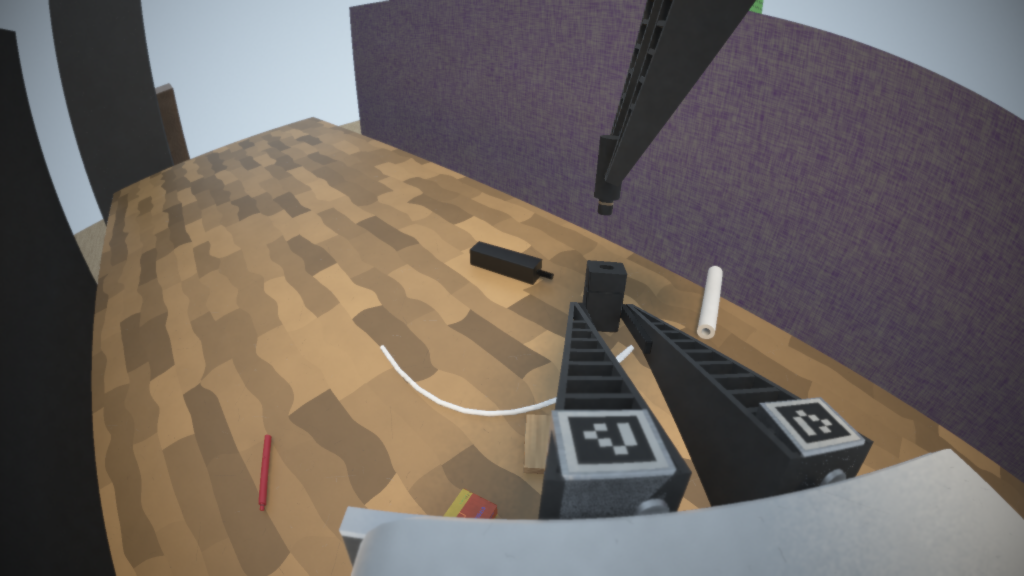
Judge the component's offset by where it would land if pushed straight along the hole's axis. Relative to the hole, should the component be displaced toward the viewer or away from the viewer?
Away from the viewer

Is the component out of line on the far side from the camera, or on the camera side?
On the camera side, 2 mm.

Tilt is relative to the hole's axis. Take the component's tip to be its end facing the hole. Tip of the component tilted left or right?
Left

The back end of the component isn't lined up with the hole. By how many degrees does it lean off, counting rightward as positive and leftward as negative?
+2°

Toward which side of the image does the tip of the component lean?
Left

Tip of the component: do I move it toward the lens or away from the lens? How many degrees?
Toward the lens, 12°

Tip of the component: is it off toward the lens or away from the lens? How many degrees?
Away from the lens, 12°

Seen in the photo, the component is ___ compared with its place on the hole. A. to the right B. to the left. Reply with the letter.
B
